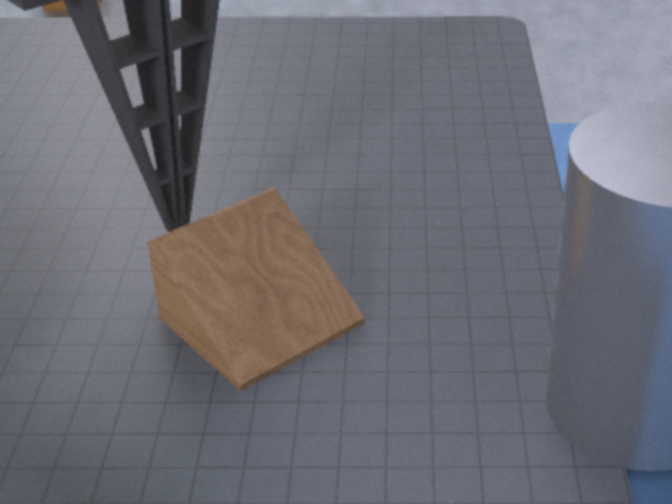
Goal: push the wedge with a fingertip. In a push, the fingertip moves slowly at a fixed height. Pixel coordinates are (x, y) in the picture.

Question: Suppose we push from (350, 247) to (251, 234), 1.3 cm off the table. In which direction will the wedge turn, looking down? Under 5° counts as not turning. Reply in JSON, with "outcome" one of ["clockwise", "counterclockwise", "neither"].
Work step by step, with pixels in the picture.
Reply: In the picture, it goes mostly left.
The center of mass is at (247, 285).
The push's line passes above the center of mass.
Pushing left, above the center of mass, turns it counterclockwise.
Answer: {"outcome": "counterclockwise"}
